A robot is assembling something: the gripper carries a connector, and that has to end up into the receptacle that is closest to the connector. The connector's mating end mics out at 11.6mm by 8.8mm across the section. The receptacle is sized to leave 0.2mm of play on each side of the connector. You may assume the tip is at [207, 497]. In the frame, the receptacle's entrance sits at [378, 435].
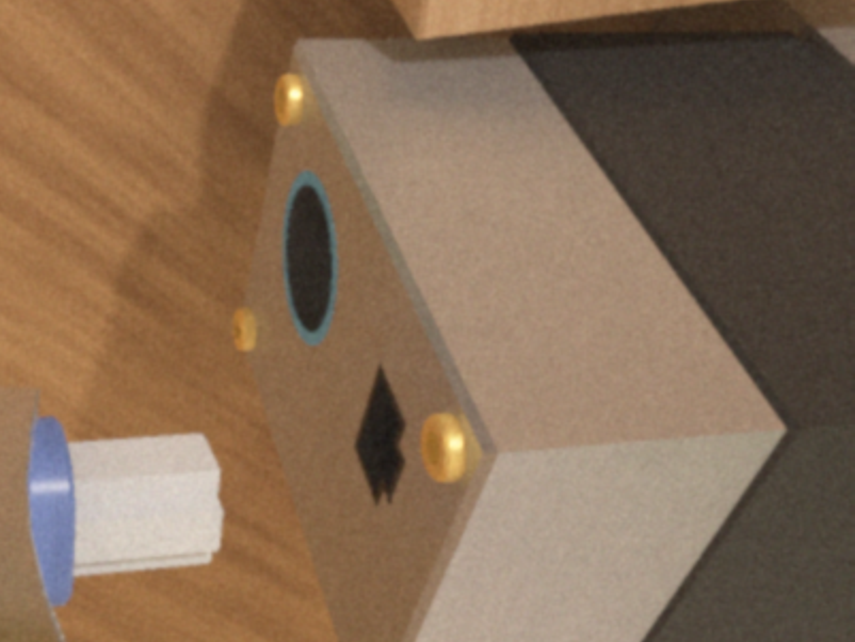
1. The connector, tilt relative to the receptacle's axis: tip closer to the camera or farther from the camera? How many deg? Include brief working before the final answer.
Tip at [207, 497]
10 mm back along its center line: [112, 505]
If it were straight, that would be at [112, 506]
The difference has a component of 0.5 px closer to the camera
At about 1.38 px/mm, that's 0.5 / 1.38 = 0.4 mm
Its tail end leans asin(0.4 / 10) = 2° that way, so its tip points farther from the camera
So: 2° farther

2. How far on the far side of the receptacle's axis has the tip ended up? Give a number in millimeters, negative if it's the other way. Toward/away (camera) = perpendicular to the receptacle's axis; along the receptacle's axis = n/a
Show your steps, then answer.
Tip at [207, 497], receptacle at [378, 435]
Gap along the axis ≈ 20.5 mm
Pushed straight in, it lands at [394, 481]
Its miss has a component of 11.1 px closer to the camera
Scale that way ≈ 3.36 px/mm
Offset = 11.1 / 3.36 = 3.3 mm
So: -3.3

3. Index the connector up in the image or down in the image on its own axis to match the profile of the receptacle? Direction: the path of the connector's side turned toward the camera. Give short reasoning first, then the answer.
Across its tip, its midline runs from [203, 542] to [212, 451]
Matched to the receptacle, that would run from [199, 531] to [216, 461]
So it's rolled about 16° up in the image
So: down

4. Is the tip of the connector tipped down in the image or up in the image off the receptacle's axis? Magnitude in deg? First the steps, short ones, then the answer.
Tip at [207, 497]
10 mm back along its center line: [112, 505]
If it were straight, that would be at [112, 506]
The difference has a component of 0.3 px up in the image
At about 9.94 px/mm, that's 0.3 / 9.94 = 0.0 mm
Its tail end leans asin(0.0 / 10) = 0° that way
So: 0°

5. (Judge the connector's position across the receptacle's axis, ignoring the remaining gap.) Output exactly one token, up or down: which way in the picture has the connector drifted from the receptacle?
down

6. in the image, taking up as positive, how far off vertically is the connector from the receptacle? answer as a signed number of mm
-5.1 mm

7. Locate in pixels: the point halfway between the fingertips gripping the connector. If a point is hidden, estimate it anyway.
[3, 476]

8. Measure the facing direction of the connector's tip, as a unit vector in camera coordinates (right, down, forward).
[0.97, -0.05, 0.24]

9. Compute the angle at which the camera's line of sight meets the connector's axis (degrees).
75
